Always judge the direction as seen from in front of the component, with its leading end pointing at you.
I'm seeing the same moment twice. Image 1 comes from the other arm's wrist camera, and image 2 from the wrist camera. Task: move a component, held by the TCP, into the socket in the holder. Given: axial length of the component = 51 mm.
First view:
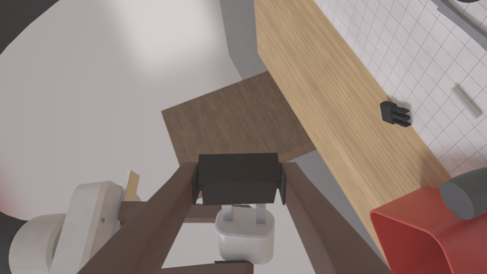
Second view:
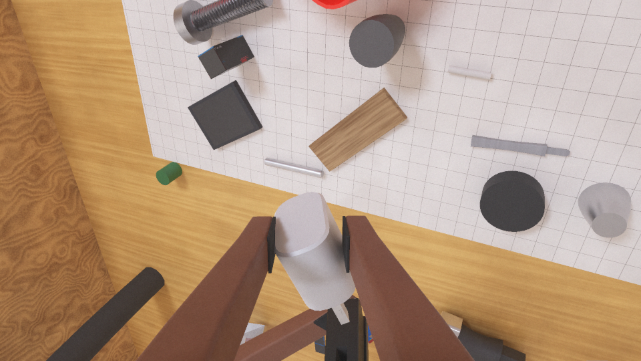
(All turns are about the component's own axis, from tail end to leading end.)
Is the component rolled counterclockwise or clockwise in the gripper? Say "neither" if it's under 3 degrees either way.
clockwise
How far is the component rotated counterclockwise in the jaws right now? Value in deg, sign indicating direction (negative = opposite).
-4
